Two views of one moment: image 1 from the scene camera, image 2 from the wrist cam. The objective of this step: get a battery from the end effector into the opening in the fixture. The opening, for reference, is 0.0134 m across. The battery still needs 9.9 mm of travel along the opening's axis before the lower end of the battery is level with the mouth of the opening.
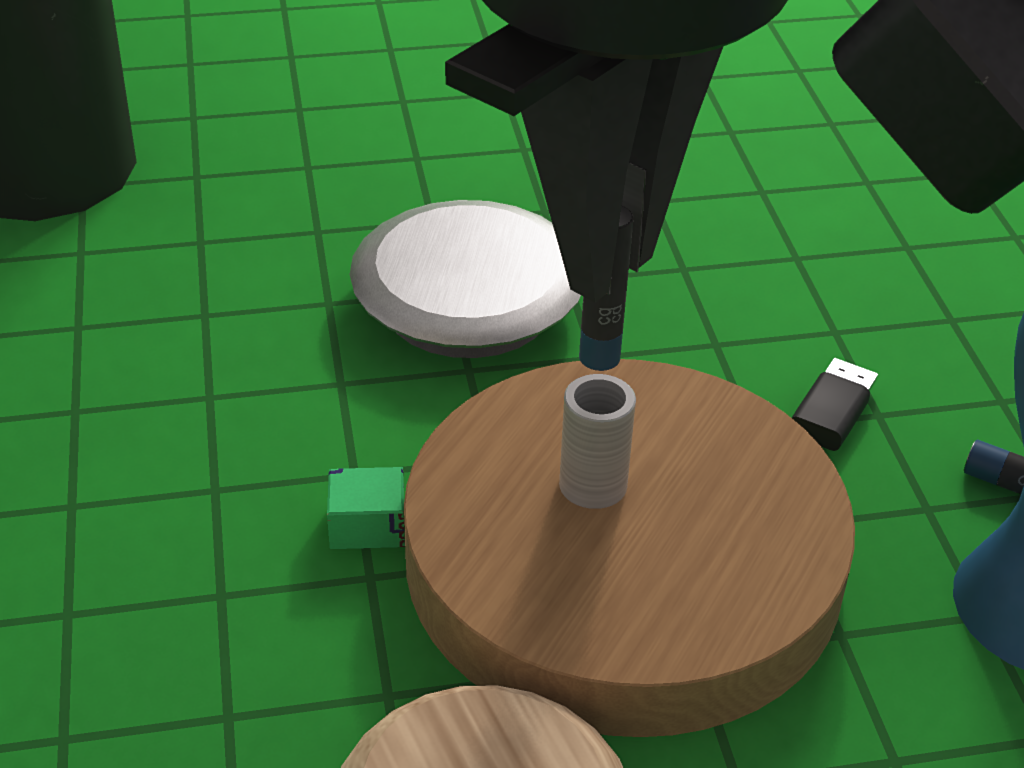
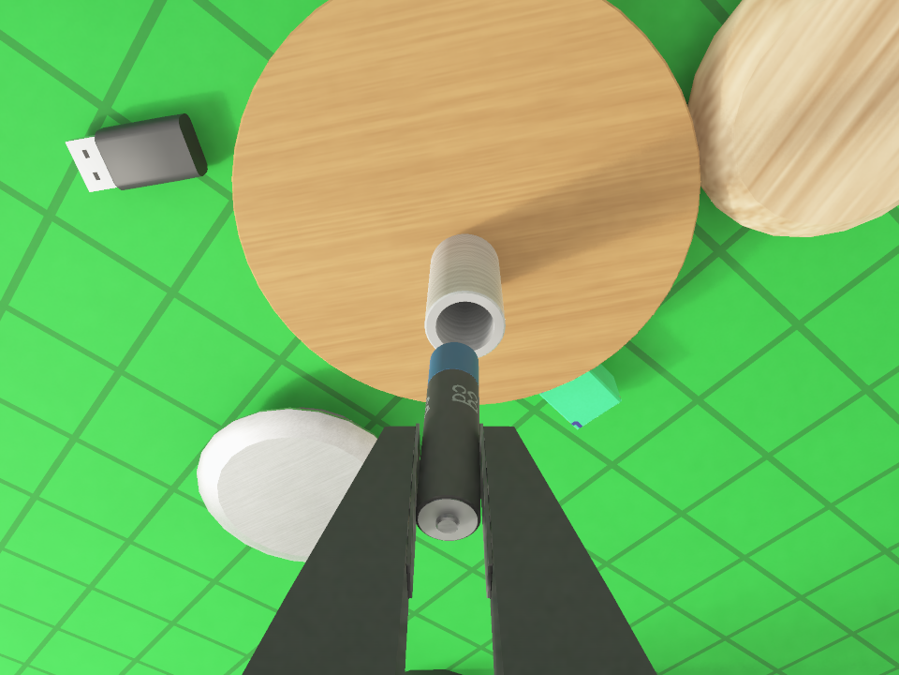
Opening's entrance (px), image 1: [600, 396]
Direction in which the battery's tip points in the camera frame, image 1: [-0.03, 0.75, 0.66]
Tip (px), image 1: [599, 358]
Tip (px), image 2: [454, 361]
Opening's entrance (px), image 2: [465, 327]
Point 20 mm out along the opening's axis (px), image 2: [465, 379]
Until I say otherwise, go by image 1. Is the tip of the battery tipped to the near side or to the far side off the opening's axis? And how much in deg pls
0.6° to the near side
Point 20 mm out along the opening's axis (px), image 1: [604, 336]
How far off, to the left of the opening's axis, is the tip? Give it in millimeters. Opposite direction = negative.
+1
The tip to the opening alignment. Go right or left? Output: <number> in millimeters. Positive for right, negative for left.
+1
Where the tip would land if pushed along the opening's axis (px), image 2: [454, 337]
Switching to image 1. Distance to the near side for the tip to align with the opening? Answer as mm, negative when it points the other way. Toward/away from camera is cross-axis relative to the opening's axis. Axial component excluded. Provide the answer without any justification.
+3
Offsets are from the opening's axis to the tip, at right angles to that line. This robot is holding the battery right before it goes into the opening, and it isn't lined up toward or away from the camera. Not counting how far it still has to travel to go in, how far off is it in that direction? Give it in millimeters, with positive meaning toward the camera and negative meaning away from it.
-3 mm
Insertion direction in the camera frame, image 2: [0.02, -0.53, 0.84]
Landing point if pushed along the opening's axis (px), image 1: [597, 387]
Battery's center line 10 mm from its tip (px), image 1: [602, 327]
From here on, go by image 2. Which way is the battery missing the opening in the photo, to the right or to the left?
It's missing it to the left.
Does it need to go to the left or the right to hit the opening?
right
